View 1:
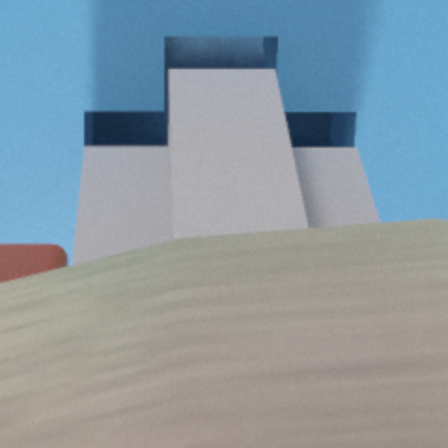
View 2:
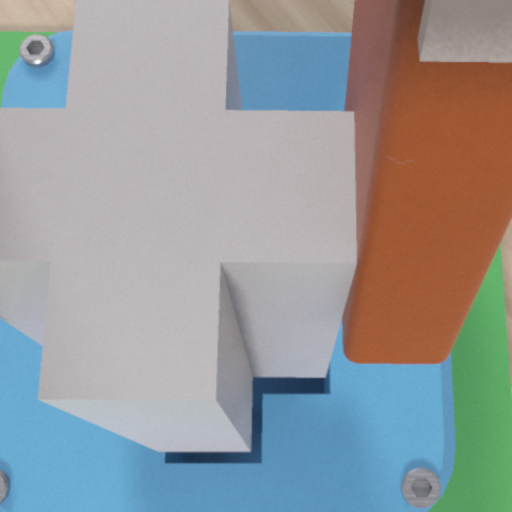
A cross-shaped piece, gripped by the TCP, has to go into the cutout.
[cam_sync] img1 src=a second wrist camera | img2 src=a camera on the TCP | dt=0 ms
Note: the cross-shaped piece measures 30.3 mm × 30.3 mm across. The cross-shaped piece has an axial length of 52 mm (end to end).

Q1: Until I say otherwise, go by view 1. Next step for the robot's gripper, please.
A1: It's lined up and straight, so slide it straight in.

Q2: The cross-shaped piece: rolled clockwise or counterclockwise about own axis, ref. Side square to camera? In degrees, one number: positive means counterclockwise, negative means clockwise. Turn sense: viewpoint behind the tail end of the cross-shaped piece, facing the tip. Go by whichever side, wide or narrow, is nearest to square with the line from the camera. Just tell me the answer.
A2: -6

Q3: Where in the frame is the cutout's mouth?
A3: (218, 161)

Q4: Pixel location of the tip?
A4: (219, 193)

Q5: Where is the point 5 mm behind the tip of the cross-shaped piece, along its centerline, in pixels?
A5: (221, 214)

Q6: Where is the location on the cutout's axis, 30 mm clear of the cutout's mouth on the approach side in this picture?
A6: (231, 293)

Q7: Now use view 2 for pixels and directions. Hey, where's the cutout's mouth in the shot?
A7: (217, 347)

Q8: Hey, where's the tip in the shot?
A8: (209, 332)

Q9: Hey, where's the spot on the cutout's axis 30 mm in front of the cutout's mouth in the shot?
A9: (192, 294)

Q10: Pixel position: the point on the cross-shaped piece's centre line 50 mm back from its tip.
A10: (144, 191)

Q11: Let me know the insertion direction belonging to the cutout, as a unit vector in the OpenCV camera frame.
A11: [-0.02, 0.29, 0.96]

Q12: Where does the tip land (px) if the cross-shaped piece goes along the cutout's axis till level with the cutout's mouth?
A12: (215, 345)

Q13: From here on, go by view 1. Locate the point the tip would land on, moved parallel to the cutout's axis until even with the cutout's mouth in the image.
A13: (216, 160)

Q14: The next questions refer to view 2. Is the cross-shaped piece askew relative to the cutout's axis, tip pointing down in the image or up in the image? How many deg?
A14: 0 degrees
